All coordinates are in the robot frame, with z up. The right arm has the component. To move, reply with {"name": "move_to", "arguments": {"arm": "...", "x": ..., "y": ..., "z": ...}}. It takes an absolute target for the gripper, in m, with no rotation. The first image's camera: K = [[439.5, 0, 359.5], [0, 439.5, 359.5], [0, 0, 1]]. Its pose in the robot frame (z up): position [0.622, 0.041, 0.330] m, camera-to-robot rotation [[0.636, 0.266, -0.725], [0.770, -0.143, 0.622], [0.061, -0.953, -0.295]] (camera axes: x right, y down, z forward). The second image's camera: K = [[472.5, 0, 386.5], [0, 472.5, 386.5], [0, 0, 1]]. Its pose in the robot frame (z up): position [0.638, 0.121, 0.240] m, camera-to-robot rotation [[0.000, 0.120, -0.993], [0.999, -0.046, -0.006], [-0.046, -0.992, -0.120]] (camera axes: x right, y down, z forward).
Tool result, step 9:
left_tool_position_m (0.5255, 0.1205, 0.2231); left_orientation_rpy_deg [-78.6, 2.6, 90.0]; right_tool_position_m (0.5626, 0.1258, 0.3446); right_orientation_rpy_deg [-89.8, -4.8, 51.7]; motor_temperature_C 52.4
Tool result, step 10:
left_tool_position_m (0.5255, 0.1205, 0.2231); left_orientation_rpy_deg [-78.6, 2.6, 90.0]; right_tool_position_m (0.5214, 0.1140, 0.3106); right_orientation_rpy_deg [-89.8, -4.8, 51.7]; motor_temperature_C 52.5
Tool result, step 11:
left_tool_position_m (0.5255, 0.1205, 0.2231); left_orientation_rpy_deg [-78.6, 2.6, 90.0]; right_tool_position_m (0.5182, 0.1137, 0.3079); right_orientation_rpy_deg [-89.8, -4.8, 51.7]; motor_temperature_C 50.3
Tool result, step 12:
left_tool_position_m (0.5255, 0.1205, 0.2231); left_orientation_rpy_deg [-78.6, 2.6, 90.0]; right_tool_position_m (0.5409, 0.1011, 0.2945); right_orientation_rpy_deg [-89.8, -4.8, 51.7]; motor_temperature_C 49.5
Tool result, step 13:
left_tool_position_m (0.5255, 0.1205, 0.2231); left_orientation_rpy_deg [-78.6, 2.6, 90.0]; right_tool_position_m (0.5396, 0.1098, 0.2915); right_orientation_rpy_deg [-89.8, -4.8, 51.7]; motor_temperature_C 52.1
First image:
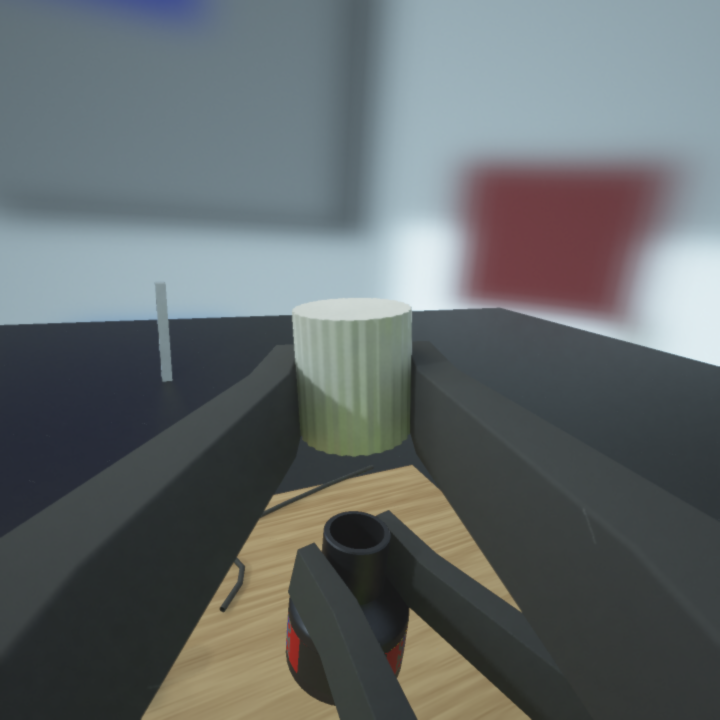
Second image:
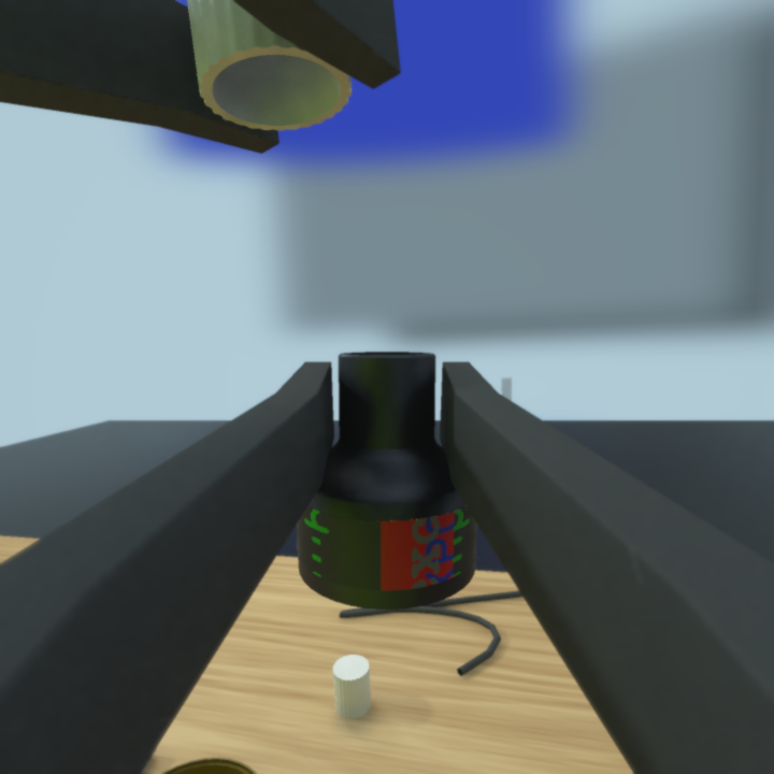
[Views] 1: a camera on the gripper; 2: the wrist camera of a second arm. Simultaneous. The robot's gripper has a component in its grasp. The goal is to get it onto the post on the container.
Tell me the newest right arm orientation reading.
[-89.8, -4.8, 51.7]

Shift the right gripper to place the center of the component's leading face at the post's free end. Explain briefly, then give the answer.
Now at (0.5396, 0.1098, 0.2915)
Move by (-0.0160, 0.0173, -0.0478)
x: 0.5396 - 0.0160 = 0.5236
y: 0.1098 + 0.0173 = 0.1271
z: 0.2915 - 0.0478 = 0.2437
So: {"name": "move_to", "arguments": {"arm": "right", "x": 0.5236, "y": 0.1271, "z": 0.2437}}
